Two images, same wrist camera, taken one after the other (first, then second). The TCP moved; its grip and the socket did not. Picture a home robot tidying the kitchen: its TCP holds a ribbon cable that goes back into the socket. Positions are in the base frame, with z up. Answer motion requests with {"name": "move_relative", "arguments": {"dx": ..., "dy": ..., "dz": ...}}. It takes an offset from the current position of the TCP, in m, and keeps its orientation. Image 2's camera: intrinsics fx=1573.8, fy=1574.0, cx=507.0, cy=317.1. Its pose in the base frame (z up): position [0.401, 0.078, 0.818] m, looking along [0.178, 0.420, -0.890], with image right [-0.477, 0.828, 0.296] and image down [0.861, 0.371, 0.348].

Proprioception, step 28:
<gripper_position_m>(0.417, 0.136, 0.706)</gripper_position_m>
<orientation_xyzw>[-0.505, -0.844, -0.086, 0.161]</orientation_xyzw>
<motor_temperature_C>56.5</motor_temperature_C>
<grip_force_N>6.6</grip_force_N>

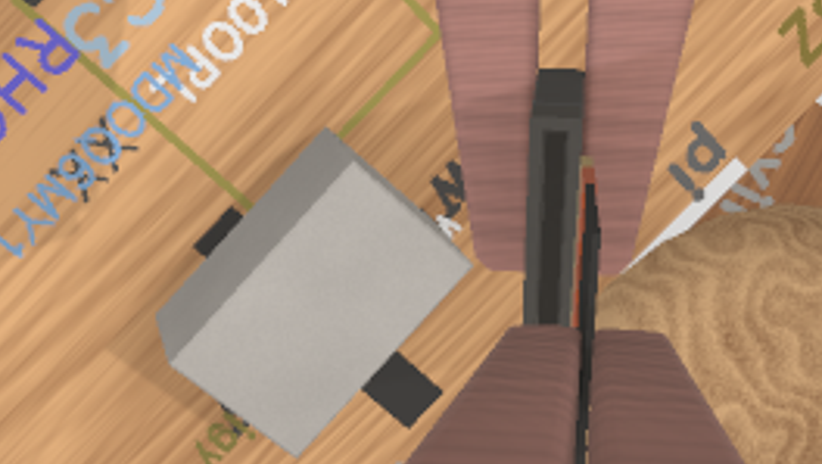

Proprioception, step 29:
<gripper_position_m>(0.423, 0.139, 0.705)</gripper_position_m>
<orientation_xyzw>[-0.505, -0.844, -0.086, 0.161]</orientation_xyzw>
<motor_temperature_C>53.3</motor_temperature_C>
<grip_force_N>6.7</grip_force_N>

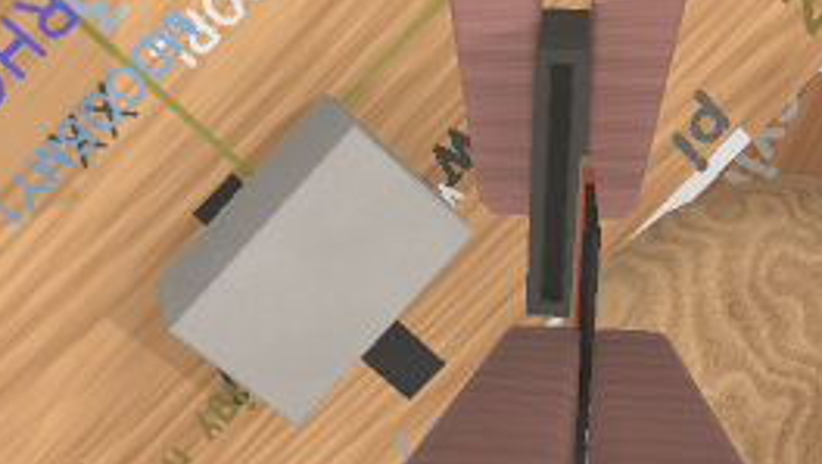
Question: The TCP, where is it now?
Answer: (0.423, 0.139, 0.705)
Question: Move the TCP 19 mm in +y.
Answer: {"name": "move_relative", "arguments": {"dx": 0.000, "dy": 0.019, "dz": 0.000}}
